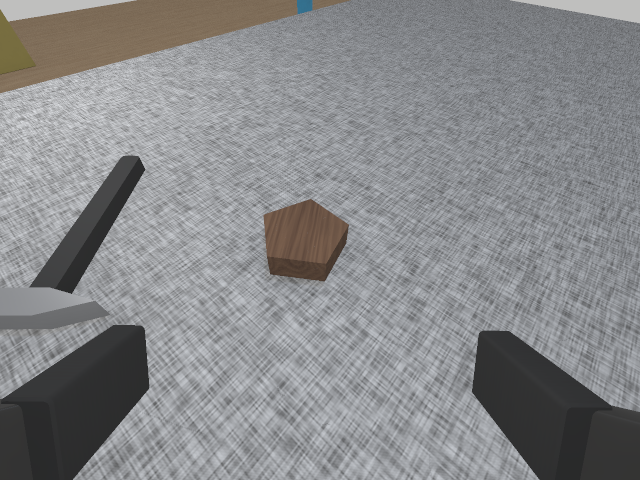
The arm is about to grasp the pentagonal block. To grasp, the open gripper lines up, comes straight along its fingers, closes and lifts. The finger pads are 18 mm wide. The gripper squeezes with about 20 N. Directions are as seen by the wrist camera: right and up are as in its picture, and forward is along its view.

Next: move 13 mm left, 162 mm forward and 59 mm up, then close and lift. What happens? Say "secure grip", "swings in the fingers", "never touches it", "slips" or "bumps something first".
never touches it
